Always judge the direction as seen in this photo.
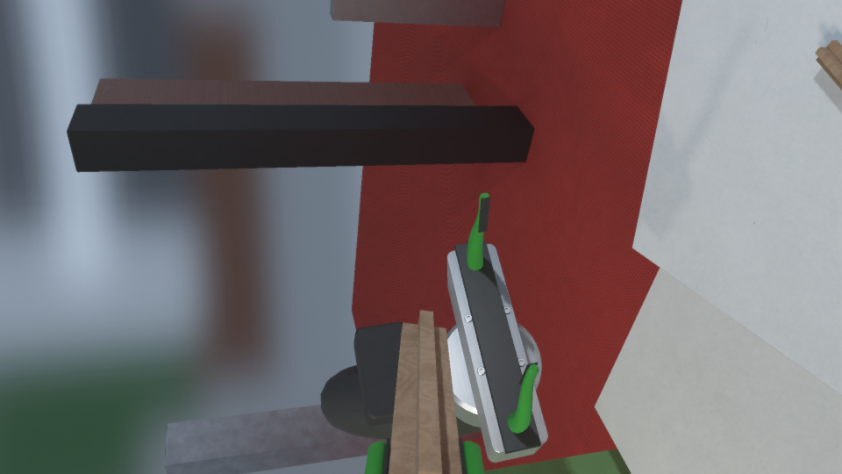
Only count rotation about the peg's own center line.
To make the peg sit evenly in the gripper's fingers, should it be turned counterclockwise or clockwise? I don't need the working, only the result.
Counterclockwise
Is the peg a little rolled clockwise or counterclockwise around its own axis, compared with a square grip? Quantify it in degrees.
Clockwise, 8°
